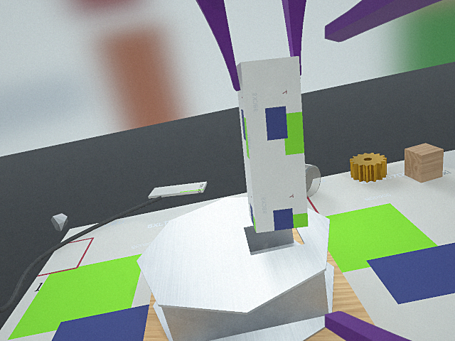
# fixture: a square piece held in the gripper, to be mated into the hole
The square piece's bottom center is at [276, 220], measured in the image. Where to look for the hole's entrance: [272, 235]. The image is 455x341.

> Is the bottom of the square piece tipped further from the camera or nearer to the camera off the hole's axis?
nearer
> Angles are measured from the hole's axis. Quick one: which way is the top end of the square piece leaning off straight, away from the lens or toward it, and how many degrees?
Away from the lens, 9°
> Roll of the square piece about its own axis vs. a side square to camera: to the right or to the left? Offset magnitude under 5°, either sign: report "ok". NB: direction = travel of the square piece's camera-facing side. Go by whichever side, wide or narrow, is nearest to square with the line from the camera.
right
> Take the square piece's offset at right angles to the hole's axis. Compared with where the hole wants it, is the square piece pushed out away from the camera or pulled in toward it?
Pulled in
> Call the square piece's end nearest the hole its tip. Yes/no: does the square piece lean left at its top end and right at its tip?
no
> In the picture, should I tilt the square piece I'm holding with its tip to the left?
No
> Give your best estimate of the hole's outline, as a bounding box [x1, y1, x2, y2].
[243, 217, 304, 255]
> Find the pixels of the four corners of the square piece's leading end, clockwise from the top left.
[249, 215], [294, 209], [308, 226], [256, 233]
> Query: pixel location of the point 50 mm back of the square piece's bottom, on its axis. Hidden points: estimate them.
[271, 151]
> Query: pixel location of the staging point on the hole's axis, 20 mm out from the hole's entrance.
[268, 211]
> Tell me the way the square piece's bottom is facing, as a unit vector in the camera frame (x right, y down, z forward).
[0.11, 0.97, 0.23]
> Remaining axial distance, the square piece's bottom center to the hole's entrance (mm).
15 mm
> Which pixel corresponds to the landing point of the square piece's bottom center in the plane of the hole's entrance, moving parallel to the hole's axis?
[279, 238]
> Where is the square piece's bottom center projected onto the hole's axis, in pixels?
[269, 217]
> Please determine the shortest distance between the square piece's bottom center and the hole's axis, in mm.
7 mm
